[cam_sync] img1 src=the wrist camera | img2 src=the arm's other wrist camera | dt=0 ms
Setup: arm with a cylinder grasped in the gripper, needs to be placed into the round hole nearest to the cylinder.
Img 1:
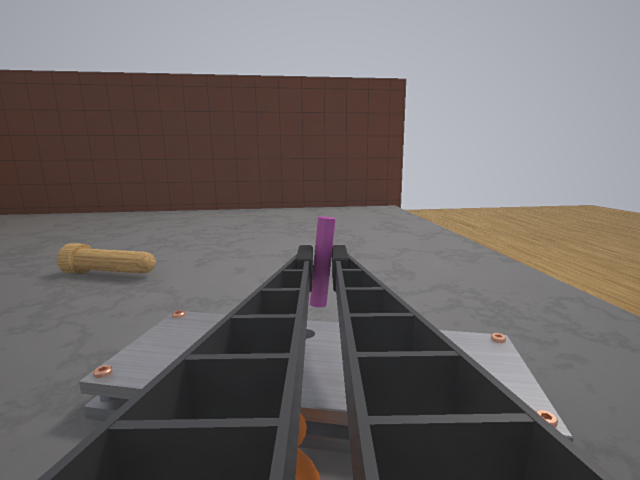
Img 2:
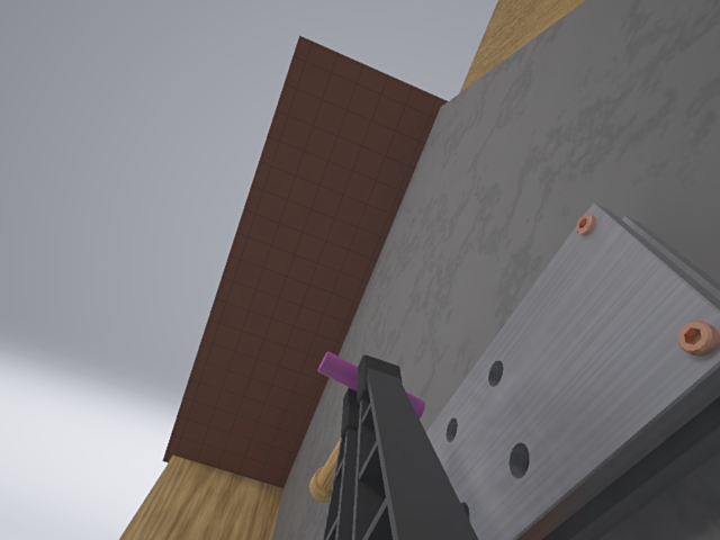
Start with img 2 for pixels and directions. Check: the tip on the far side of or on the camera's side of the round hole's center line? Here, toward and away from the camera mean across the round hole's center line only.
Camera's side
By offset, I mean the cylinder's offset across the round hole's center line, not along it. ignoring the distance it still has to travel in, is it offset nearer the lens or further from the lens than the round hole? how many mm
nearer the lens, 6.5 mm
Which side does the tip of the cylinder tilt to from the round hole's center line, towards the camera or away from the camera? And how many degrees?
0 degrees
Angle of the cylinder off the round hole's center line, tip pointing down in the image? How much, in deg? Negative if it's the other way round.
8
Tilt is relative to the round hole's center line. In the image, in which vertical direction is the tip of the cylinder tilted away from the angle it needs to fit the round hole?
Down
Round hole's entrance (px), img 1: [305, 333]
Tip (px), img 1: [318, 304]
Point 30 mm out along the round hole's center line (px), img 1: [304, 272]
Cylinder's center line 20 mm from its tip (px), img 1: [322, 260]
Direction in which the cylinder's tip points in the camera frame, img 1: [-0.10, 0.98, 0.15]
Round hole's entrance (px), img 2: [451, 429]
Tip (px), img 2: [419, 411]
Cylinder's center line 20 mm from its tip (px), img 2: [370, 385]
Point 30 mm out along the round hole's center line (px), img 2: [377, 404]
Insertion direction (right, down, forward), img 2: [0.93, 0.35, 0.12]
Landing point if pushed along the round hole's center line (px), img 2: [460, 425]
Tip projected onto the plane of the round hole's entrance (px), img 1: [318, 337]
